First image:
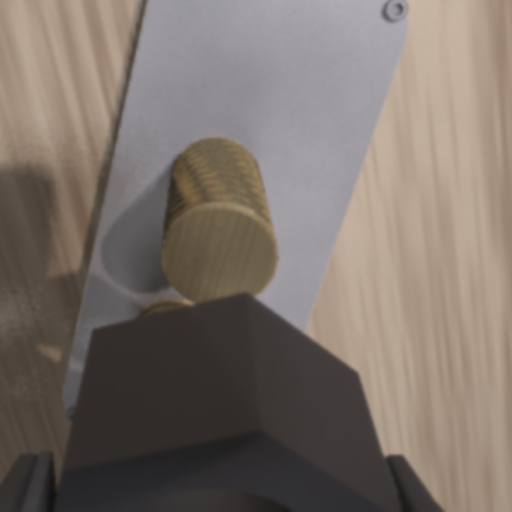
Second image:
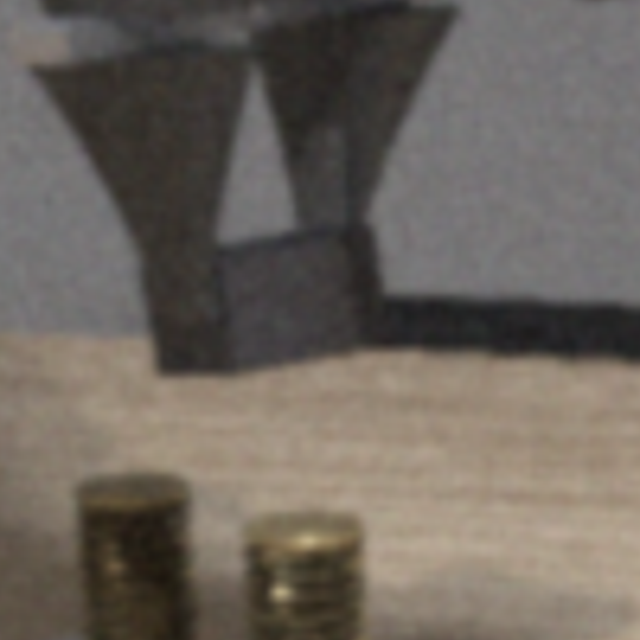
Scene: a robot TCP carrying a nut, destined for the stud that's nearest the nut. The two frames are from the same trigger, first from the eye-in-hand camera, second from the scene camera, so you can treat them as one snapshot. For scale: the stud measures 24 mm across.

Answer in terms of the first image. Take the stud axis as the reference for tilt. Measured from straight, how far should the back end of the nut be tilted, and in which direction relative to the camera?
8.6°, toward the camera
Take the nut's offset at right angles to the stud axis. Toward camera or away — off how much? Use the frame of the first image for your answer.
6.3 mm away from the camera.
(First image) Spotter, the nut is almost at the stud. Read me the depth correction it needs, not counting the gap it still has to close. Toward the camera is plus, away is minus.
+6.3 mm
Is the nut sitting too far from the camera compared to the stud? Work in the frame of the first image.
Yes
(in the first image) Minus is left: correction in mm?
2.4 mm
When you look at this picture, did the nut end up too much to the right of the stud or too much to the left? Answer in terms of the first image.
left
